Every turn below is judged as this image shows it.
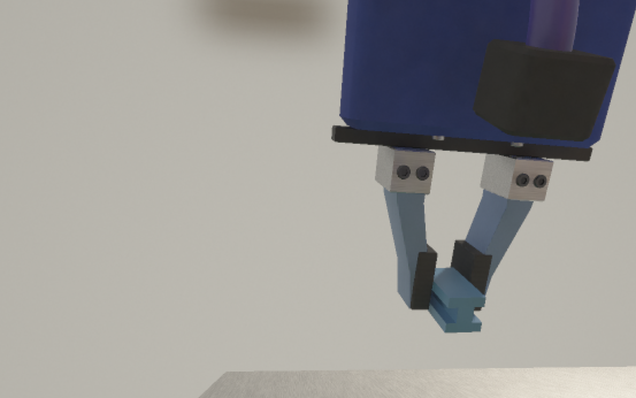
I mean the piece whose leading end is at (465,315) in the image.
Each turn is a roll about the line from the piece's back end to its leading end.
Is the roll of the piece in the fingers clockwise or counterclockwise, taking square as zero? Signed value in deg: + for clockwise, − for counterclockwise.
-3
